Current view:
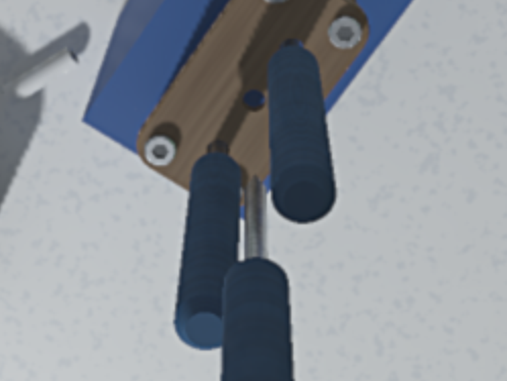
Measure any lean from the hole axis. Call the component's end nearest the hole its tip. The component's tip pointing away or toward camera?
toward
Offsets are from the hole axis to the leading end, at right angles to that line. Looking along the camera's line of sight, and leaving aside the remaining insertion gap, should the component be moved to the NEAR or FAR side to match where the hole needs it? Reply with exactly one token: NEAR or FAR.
NEAR
